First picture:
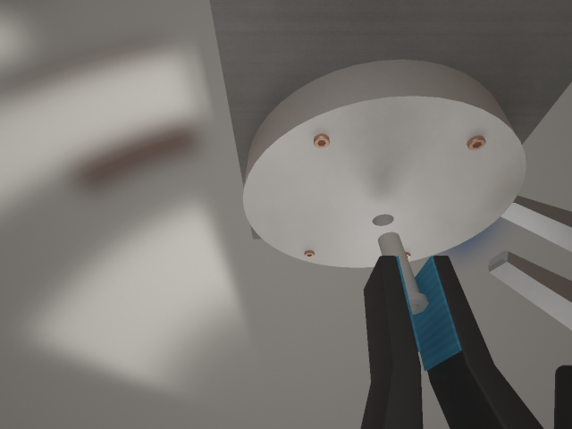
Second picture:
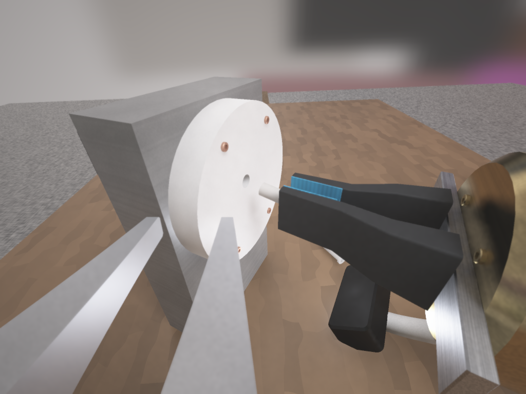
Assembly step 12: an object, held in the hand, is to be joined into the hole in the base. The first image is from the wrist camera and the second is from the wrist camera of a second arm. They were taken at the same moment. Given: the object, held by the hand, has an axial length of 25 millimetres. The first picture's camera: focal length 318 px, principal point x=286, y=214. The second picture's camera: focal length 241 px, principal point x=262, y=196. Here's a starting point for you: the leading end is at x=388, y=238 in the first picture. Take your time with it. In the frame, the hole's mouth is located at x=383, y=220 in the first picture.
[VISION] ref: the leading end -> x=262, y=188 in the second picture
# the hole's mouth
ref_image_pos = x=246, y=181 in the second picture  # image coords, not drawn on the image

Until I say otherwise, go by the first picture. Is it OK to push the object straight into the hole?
Not yet. Tilt the object's tail end 6° to the left and 7° away from the viewer, pivoting on its leading end. Move the object 0.7 mm to the left and 2.5 mm away from the viewer. Then push it straight in.
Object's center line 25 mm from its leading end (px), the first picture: x=410, y=306
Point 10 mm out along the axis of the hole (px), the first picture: x=387, y=243
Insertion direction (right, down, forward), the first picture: [0.03, -0.82, 0.58]
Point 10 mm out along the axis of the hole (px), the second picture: x=262, y=185
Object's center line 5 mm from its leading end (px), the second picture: x=270, y=192
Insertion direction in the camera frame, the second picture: [-0.89, -0.23, 0.39]
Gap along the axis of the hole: 9.5 mm
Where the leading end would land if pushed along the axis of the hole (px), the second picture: x=246, y=185
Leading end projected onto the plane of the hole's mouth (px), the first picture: x=384, y=216
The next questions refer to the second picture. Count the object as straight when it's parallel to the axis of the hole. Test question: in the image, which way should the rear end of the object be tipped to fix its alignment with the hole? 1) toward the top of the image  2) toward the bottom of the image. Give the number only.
1
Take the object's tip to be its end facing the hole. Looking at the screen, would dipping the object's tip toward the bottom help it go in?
Yes
